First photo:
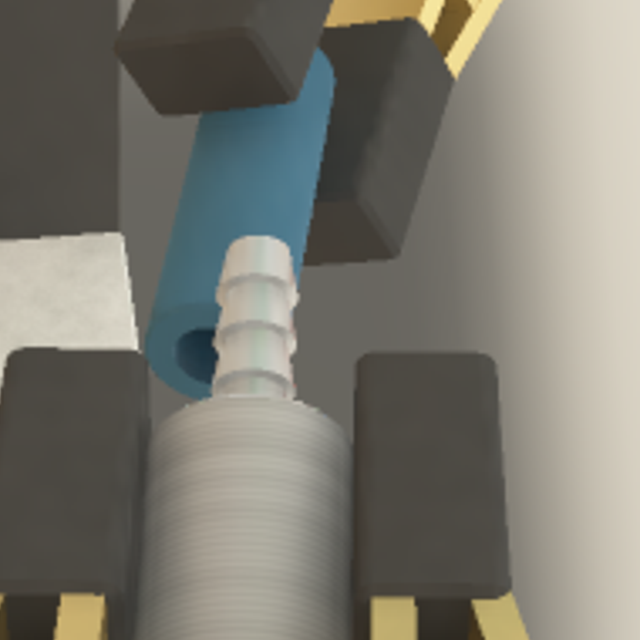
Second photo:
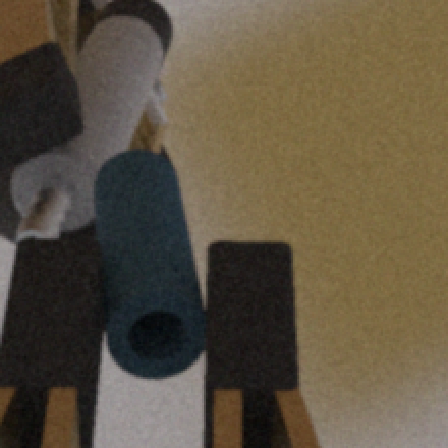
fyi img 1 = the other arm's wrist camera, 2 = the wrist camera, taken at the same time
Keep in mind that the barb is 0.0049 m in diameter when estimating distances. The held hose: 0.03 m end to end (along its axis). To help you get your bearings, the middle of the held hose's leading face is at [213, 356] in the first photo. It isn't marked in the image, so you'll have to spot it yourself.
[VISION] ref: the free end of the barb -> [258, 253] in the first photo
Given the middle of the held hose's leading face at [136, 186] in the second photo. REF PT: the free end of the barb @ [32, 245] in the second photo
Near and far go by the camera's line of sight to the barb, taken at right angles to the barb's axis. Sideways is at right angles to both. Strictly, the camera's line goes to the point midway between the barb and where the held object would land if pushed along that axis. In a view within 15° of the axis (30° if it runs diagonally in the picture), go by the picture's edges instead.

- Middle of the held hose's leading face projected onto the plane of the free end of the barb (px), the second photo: [140, 176]
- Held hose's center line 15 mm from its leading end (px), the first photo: [245, 207]

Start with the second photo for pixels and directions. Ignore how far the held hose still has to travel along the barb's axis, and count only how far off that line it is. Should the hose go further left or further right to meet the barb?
left
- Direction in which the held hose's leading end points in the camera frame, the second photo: [-0.15, -0.36, 0.92]

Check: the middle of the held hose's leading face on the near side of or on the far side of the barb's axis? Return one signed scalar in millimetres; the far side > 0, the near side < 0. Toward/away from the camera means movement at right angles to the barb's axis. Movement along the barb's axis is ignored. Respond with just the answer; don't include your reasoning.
-13
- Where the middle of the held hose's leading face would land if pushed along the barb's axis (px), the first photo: [211, 389]

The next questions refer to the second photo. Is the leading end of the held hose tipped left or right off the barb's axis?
Left

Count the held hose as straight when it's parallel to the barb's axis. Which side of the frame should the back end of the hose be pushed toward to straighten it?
Left
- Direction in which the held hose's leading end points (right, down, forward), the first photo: [-0.09, 0.60, -0.79]

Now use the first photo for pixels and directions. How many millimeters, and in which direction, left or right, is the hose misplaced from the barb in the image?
3 mm, left

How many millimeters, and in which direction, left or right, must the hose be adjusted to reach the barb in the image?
3 mm, right
